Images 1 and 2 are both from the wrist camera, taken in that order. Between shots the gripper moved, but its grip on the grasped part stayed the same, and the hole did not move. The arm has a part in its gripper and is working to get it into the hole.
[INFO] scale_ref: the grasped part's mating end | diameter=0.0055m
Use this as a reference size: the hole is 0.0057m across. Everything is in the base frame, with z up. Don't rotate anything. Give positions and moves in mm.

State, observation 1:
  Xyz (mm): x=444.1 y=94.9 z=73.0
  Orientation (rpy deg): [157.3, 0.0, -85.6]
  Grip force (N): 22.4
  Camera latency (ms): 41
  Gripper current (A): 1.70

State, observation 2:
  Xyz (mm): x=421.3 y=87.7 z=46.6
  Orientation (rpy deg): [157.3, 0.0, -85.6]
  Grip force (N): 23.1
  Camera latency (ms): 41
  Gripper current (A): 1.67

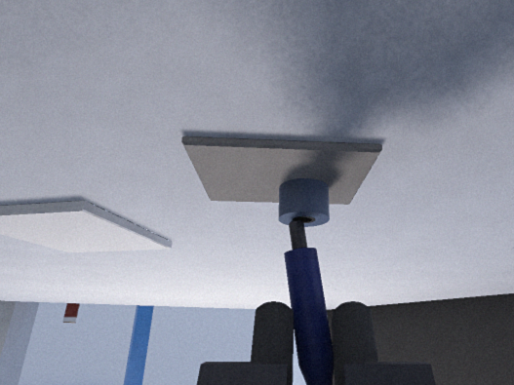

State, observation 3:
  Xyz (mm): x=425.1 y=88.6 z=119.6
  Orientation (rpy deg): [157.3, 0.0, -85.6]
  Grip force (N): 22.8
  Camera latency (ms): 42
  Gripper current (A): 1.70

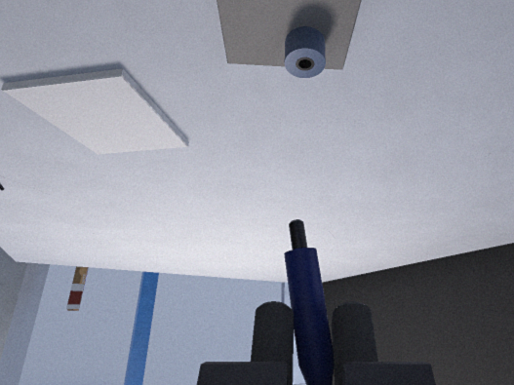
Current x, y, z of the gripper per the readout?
x=425.1 y=88.6 z=119.6
